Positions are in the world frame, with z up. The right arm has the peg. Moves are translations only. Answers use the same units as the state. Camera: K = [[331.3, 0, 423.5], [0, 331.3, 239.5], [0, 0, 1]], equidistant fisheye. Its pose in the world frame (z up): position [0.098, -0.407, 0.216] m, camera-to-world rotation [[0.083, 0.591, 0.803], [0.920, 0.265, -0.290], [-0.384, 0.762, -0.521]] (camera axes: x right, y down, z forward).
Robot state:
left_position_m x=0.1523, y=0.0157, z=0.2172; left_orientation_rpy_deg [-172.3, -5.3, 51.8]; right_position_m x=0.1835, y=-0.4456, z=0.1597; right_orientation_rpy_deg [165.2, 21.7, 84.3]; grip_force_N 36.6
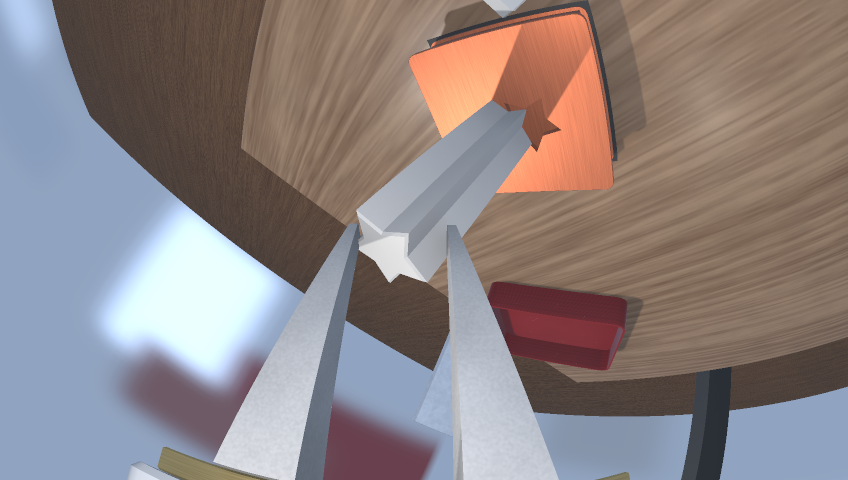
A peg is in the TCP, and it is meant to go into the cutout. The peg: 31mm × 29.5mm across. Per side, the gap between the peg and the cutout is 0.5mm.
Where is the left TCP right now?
x=0.1523, y=0.0157, z=0.2172
